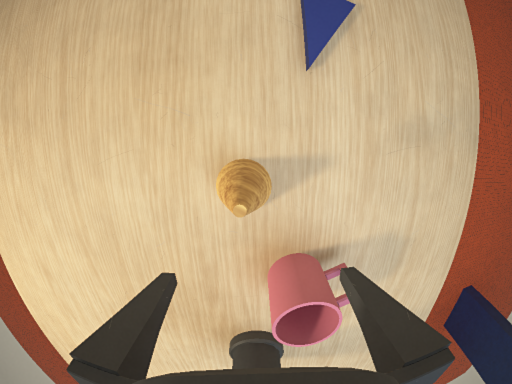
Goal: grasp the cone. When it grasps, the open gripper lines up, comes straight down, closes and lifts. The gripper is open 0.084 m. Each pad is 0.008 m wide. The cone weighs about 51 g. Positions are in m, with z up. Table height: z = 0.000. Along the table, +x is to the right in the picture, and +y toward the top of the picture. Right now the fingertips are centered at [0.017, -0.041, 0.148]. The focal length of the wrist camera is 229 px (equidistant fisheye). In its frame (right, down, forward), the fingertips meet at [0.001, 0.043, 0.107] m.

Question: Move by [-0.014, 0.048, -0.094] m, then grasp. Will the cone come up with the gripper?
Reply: No
